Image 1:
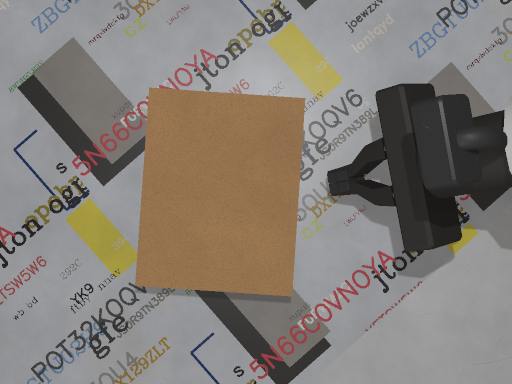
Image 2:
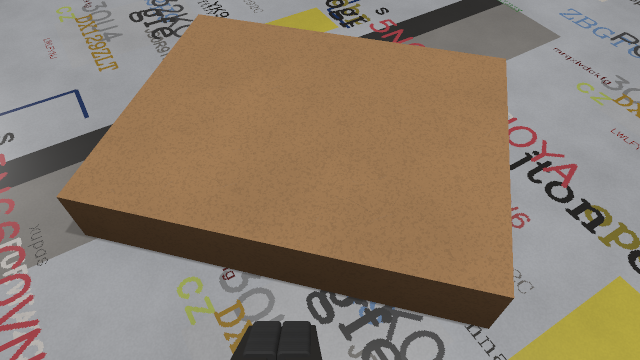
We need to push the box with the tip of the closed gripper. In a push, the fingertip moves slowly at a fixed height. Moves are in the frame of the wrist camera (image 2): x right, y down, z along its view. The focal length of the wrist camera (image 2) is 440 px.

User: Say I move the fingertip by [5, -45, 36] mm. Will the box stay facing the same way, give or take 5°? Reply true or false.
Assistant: true

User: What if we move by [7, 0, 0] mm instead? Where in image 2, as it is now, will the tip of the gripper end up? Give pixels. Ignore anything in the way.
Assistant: [306, 356]

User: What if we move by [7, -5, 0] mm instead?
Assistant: [305, 338]
